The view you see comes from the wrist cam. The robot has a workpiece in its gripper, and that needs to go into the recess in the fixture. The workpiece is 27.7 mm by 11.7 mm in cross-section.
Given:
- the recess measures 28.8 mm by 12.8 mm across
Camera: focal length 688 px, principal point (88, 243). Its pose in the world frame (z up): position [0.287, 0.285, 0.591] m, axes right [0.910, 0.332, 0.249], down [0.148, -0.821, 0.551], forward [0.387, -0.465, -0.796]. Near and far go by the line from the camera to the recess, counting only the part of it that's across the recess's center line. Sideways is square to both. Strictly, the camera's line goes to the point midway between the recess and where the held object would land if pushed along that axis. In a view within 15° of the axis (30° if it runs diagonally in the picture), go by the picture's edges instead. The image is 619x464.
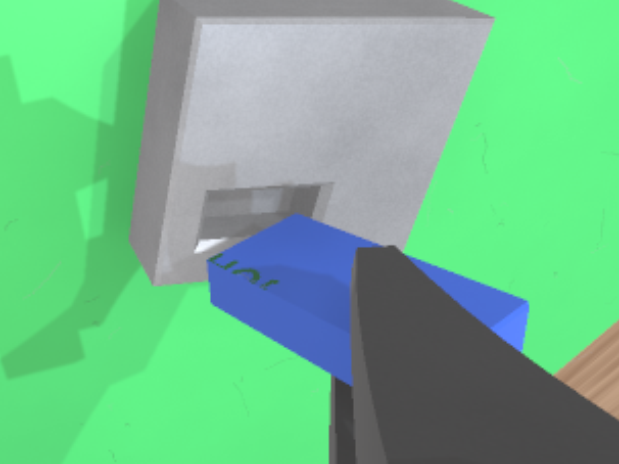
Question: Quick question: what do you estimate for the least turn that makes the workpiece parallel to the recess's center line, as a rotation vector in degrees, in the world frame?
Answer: [16, -14, 0]
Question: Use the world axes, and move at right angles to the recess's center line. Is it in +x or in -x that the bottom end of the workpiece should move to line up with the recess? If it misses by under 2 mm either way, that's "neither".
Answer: +x
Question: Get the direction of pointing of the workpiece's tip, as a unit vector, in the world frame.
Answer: [-0.23, -0.27, -0.93]
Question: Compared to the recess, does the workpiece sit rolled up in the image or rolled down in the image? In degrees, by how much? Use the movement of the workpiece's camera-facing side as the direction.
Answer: down, 11°
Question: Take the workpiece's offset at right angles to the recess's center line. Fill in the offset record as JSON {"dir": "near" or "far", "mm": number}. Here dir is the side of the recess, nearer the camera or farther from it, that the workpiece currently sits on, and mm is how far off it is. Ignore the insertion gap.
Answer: {"dir": "far", "mm": 1.5}
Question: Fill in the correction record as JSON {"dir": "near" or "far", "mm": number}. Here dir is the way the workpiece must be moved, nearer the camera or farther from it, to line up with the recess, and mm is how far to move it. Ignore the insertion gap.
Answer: {"dir": "near", "mm": 1.5}
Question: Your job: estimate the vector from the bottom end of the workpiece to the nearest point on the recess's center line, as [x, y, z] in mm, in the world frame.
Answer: [2.8, 7.4, 0.0]
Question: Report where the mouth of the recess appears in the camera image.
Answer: (264, 217)
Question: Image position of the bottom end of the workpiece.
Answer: (252, 256)
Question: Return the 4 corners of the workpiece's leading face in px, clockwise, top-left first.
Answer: (207, 260), (291, 215), (293, 253), (211, 298)
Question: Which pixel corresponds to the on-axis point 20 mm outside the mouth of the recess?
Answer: (307, 266)
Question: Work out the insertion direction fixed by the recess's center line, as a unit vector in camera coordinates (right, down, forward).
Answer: [-0.25, -0.55, 0.80]
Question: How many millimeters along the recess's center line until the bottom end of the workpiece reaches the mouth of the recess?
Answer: 6.2 mm
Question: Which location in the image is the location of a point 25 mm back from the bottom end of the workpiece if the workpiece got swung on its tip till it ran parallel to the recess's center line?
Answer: (306, 326)
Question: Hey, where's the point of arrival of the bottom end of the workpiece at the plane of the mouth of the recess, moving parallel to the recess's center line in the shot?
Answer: (240, 241)
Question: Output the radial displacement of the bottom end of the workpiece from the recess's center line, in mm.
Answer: 7.9 mm
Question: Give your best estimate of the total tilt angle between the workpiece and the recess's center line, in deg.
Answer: 21°
